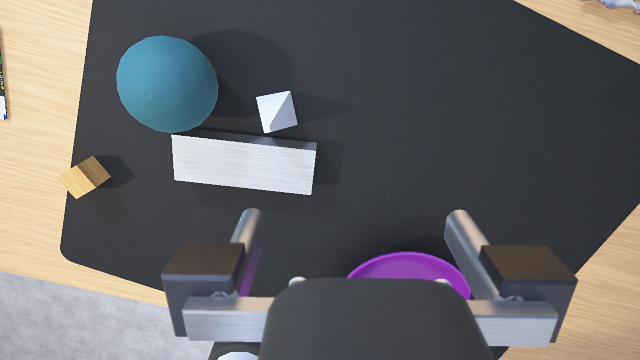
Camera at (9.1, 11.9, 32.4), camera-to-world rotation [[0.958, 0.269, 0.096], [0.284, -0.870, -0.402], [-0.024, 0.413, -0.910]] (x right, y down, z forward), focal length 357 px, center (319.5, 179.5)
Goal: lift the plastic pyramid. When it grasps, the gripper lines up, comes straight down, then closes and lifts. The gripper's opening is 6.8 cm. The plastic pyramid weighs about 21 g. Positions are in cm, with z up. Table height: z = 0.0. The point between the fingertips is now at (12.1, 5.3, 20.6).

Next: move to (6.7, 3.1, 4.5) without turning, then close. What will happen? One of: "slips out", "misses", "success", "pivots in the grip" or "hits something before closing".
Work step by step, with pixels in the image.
Open fingertips: (226, 124) and (311, 124)
Their height above the table: 4.5 cm
Way in: clear.
The fingers overlap it by 1.4 cm from their tips.
Width at the pads: 1.1 cm
Once gripped, the pads press on it about 15° from head-on.
Weight: about 21 g
Center of mass: (274, 115), 0.0 cm horizontally from the middle of where it's gripped
The pads can hold that.
Answer: success

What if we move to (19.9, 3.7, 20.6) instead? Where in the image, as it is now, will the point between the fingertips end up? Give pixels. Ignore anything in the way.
(517, 302)

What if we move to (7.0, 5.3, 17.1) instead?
(242, 156)

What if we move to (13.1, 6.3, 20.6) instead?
(388, 208)

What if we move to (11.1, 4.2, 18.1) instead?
(321, 209)
